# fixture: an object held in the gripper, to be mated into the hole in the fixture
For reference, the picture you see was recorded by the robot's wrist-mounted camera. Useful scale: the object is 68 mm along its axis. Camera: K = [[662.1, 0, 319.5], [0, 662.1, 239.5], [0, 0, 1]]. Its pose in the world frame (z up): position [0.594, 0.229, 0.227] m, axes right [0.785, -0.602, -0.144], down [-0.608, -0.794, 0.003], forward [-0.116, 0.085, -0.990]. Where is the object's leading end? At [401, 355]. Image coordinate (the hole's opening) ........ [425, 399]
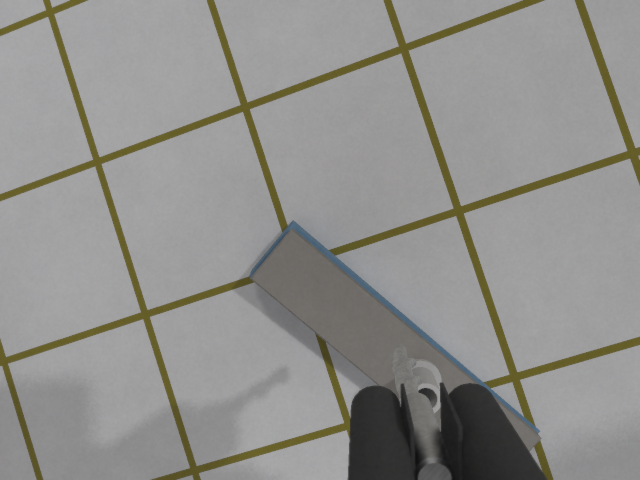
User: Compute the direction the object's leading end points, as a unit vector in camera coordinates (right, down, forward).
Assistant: [0.06, -0.07, 1.00]

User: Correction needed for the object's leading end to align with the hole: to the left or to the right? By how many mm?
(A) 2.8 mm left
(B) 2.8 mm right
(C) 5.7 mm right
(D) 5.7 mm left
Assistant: B

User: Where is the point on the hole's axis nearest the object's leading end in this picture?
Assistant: [439, 442]

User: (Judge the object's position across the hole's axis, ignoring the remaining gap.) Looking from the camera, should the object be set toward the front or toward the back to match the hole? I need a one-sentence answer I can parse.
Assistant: It should be set toward the back.

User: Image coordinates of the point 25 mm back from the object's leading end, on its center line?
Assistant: [410, 386]

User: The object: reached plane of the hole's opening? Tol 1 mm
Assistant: no

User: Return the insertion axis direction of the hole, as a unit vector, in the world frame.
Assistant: [-0.02, 0.11, -0.99]

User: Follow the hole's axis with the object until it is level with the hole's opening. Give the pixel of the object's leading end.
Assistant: [394, 327]

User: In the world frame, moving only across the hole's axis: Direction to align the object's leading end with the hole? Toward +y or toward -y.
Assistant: -y

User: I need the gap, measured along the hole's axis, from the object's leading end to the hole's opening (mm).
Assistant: 32.8 mm

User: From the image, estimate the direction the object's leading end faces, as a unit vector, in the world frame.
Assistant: [-0.03, 0.11, -0.99]

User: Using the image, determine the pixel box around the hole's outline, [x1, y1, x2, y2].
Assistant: [414, 388, 437, 410]

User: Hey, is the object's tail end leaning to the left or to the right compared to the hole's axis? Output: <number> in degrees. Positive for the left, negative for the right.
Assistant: 0

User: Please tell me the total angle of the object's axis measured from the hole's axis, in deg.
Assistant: 0 degrees
